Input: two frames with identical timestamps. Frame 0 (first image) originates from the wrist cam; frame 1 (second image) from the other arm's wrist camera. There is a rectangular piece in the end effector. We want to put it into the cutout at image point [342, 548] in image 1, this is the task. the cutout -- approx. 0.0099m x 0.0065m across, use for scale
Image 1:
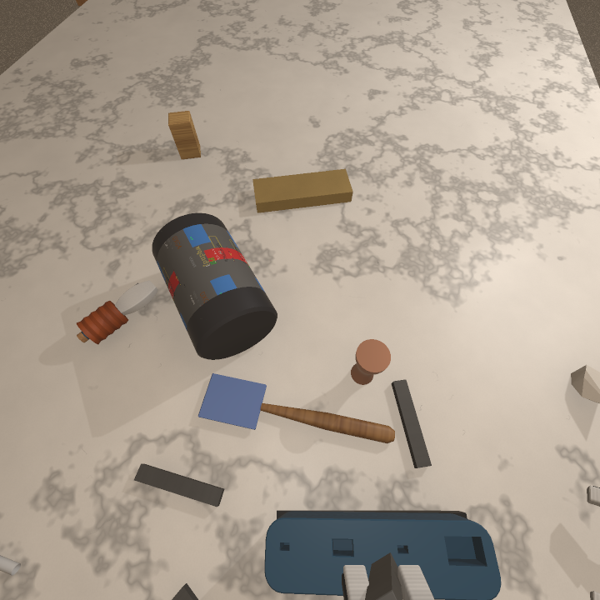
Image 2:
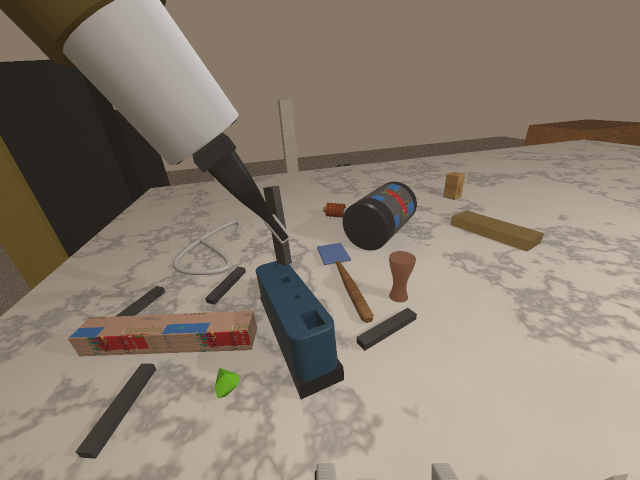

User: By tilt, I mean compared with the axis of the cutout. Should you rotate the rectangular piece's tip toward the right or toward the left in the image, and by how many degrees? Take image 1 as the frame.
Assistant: Toward the left, 6.9°

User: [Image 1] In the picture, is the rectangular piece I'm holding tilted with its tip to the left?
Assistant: No

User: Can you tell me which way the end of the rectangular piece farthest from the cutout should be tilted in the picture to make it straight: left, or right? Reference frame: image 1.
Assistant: Right

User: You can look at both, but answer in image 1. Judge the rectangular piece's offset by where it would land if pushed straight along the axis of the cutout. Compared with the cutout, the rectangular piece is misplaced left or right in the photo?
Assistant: Right

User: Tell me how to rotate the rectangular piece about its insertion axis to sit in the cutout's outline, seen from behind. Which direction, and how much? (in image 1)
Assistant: Clockwise, 27.2 degrees

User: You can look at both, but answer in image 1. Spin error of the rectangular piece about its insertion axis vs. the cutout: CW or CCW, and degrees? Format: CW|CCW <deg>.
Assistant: CCW 27.2

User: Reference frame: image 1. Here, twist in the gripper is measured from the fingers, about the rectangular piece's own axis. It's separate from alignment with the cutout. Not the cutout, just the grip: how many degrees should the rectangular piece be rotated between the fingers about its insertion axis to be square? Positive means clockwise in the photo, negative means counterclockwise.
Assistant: 27.0°

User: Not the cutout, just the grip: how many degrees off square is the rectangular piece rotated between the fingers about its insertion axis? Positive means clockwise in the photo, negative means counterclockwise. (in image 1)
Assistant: -27.0°

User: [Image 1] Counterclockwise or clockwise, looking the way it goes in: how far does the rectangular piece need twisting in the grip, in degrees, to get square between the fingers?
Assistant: clockwise, 27.0 degrees

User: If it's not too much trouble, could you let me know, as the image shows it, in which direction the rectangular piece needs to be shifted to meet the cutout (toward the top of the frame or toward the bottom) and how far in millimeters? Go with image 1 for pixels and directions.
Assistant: Toward the top of the frame, 2.1 mm
